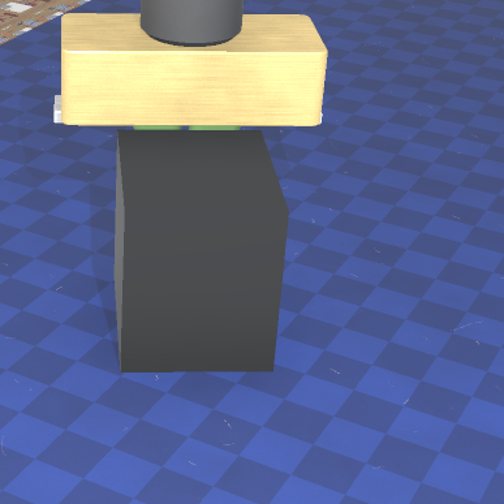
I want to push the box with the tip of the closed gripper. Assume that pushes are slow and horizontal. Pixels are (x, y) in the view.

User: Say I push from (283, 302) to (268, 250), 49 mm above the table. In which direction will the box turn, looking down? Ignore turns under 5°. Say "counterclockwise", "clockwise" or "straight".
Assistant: counterclockwise
